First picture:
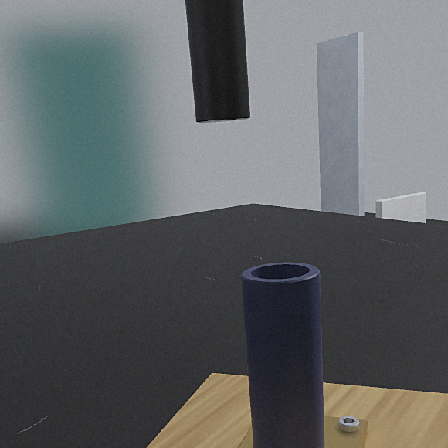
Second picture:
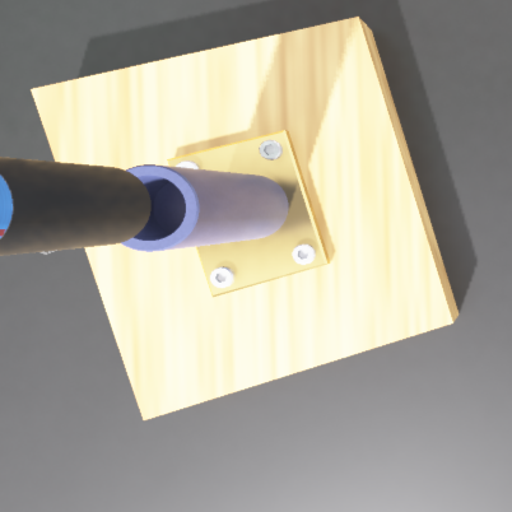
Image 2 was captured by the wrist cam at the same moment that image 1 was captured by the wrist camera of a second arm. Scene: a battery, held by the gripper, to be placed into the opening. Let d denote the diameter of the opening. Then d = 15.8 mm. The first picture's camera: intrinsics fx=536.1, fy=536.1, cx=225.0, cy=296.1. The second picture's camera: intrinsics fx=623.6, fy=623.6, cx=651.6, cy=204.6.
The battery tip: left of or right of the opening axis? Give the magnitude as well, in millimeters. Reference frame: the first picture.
12.4 mm left
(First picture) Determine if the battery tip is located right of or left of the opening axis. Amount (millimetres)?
12.4 mm left
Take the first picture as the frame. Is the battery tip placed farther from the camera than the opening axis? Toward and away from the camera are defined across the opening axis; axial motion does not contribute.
Yes
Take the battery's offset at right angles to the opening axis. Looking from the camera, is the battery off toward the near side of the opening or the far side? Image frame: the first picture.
Far side
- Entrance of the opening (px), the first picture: (279, 271)
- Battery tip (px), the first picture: (223, 121)
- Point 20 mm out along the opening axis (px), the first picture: (276, 196)
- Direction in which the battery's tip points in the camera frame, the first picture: [0.08, 0.95, 0.29]
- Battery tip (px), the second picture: (107, 205)
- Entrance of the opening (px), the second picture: (149, 208)
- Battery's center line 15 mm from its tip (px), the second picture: (43, 206)
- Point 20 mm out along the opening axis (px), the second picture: (90, 208)
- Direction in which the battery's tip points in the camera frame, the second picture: [-0.19, 0.00, 0.98]
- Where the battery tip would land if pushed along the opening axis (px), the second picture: (217, 205)
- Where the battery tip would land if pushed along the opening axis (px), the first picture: (234, 267)
